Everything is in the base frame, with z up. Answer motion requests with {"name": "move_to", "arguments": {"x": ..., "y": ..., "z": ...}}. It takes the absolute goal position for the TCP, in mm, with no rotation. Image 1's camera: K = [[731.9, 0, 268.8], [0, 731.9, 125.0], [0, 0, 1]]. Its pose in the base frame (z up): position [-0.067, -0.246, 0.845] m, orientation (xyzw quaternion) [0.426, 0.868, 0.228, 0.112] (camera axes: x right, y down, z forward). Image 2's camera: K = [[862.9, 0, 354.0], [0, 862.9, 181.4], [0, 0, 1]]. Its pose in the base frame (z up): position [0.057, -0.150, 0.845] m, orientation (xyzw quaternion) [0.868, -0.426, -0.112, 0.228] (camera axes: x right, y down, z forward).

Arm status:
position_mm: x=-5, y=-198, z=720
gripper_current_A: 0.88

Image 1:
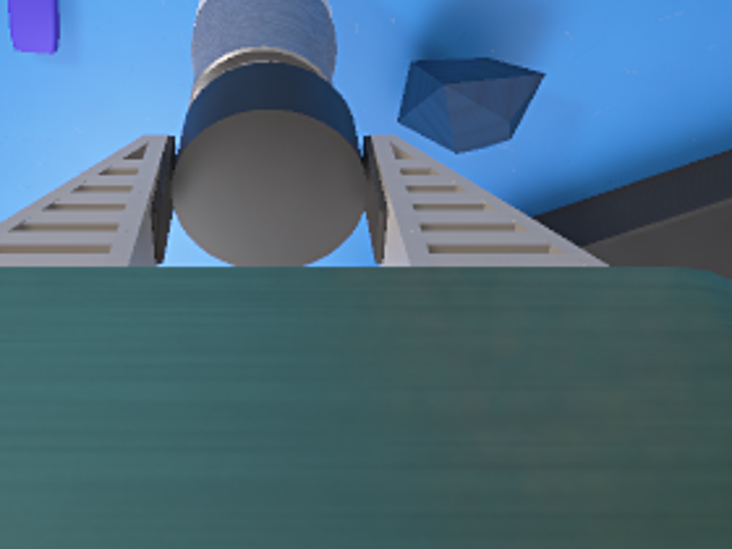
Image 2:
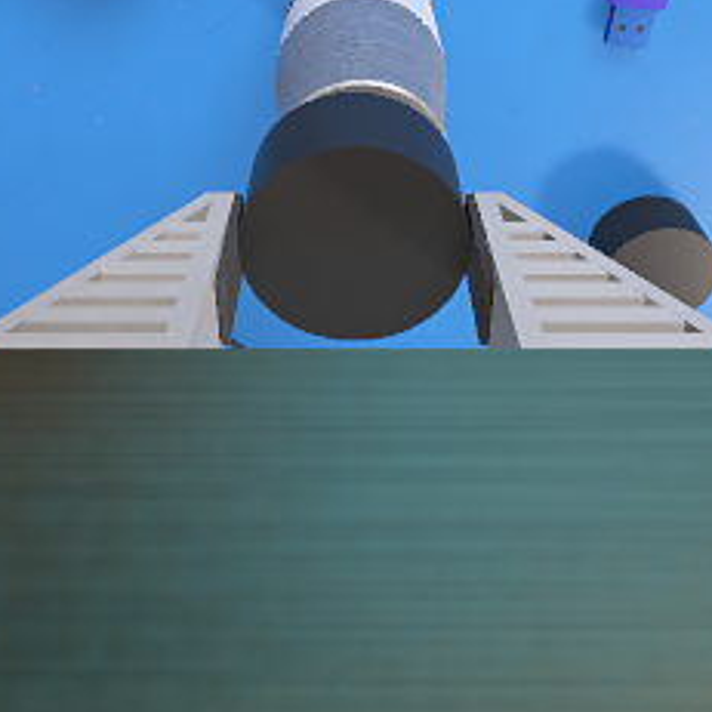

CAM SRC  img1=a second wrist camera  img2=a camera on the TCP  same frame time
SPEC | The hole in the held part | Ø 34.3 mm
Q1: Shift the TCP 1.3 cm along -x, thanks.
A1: {"name": "move_to", "arguments": {"x": -18, "y": -198, "z": 720}}
